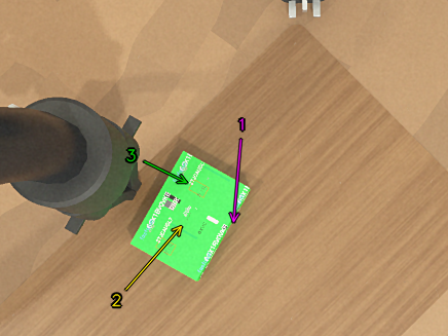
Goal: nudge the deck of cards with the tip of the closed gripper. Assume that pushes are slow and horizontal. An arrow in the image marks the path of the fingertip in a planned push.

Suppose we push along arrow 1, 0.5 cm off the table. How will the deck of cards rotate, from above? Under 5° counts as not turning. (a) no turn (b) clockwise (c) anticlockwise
b
